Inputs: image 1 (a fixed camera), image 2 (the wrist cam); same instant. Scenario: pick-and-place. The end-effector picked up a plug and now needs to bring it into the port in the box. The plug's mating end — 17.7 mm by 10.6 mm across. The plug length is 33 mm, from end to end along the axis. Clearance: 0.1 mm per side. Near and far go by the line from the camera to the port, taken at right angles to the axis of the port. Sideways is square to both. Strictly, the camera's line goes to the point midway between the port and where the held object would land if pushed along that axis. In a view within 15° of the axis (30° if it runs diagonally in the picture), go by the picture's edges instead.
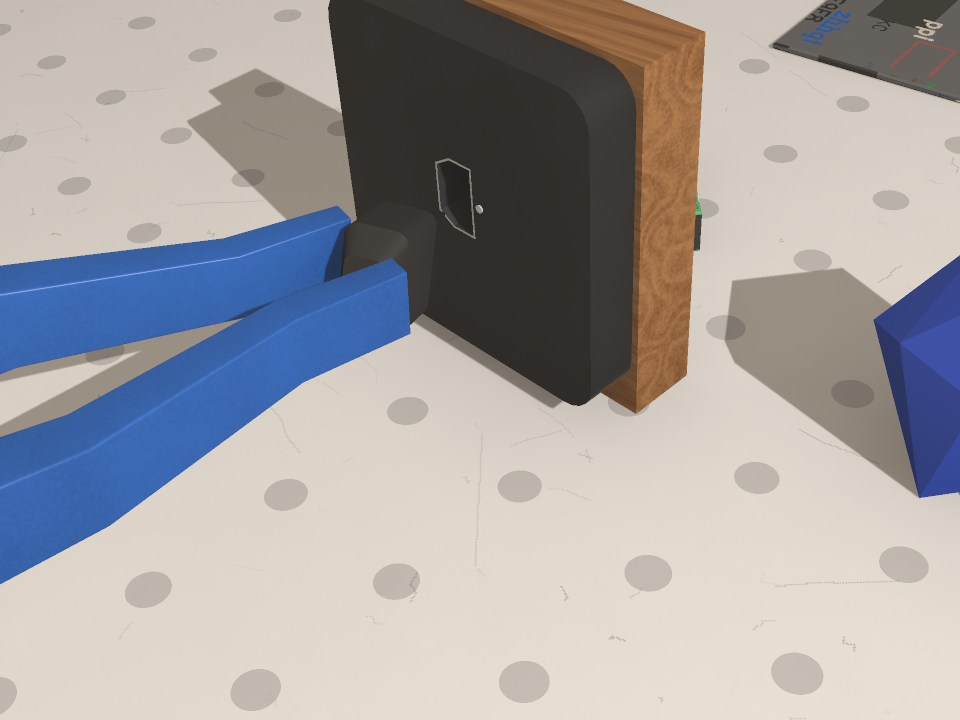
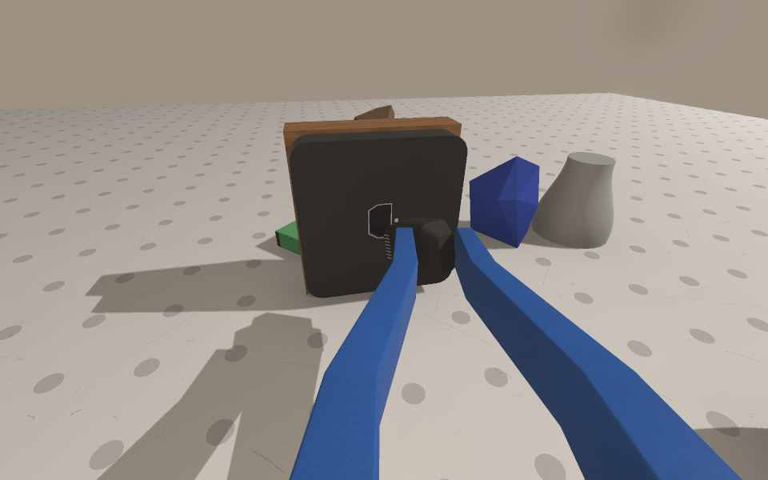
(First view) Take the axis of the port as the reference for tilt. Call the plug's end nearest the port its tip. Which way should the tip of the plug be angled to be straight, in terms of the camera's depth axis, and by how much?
Toward the camera, 32°
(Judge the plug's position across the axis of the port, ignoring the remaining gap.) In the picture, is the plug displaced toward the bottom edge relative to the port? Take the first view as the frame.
Yes
